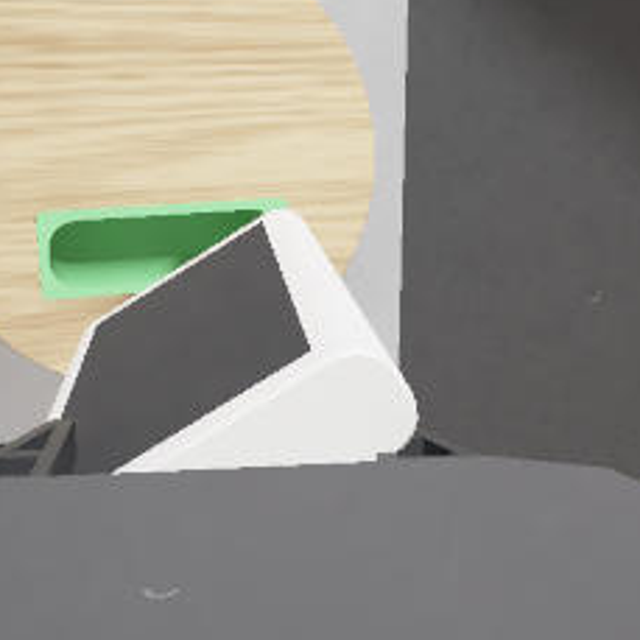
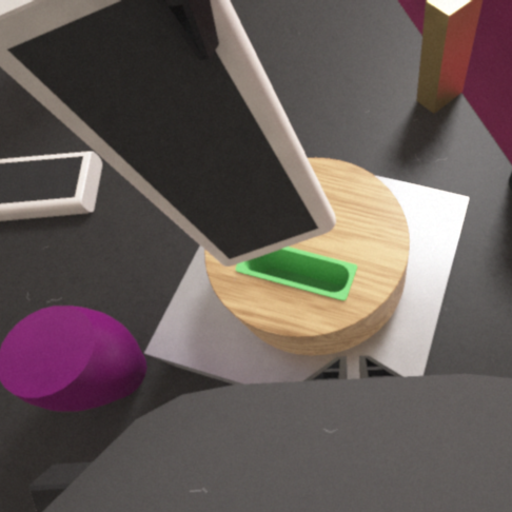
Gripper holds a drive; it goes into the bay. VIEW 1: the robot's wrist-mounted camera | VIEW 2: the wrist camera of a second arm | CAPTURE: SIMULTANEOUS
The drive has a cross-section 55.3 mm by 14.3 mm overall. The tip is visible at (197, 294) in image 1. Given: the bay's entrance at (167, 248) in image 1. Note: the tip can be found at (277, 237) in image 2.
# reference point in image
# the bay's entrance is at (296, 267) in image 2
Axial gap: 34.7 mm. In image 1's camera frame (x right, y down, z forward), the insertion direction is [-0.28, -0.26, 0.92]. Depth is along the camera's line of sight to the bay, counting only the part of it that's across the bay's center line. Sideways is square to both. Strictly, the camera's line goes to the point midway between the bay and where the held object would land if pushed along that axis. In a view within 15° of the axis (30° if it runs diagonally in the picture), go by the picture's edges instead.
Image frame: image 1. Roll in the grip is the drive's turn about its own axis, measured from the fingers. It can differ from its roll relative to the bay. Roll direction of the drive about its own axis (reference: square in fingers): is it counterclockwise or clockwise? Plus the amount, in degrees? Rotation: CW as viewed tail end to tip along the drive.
counterclockwise, 31°
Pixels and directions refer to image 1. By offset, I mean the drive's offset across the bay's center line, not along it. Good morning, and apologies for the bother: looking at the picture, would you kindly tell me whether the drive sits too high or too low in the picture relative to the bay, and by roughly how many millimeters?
Too low, by 3.3 mm
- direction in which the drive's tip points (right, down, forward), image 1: [-0.08, -0.27, 0.96]
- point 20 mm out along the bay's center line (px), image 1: (183, 265)
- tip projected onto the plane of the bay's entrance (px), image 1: (168, 261)
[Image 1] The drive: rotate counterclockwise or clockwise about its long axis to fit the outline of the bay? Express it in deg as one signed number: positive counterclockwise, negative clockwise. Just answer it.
-31
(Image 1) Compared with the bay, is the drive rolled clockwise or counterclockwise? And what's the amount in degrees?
counterclockwise, 31°
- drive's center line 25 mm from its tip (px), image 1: (197, 327)
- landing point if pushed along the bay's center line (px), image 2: (294, 272)
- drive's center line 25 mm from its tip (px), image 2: (247, 200)
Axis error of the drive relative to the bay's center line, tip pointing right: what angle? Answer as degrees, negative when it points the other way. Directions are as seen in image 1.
12
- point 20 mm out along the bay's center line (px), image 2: (287, 248)
